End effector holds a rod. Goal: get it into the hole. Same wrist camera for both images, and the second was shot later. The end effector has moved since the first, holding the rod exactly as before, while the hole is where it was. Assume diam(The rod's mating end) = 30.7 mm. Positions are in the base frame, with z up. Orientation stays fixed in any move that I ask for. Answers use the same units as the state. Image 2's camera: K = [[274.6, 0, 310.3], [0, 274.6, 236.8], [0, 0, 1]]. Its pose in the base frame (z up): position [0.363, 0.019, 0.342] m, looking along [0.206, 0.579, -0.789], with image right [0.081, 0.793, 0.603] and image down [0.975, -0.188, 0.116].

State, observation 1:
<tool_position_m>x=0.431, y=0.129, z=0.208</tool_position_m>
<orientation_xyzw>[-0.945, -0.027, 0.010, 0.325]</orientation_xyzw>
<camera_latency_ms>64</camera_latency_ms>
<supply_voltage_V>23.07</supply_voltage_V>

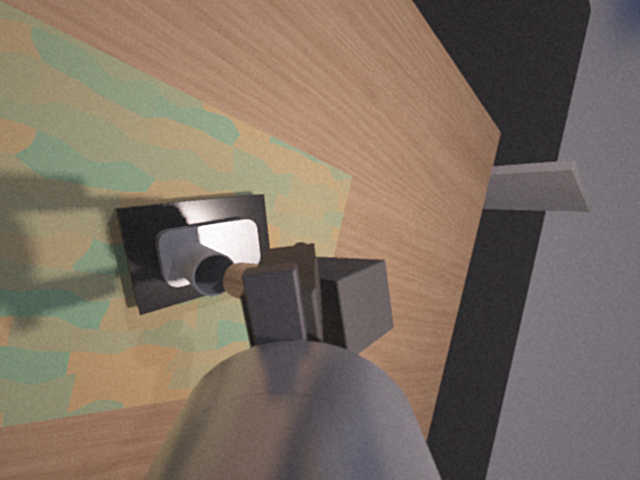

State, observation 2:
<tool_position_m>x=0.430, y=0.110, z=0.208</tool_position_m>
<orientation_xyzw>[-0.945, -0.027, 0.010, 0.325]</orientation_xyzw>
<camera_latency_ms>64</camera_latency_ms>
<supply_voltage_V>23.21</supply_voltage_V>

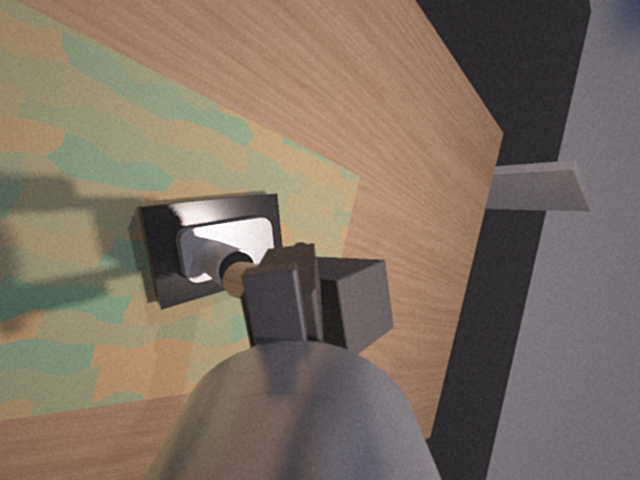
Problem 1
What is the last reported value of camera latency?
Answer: 64 ms
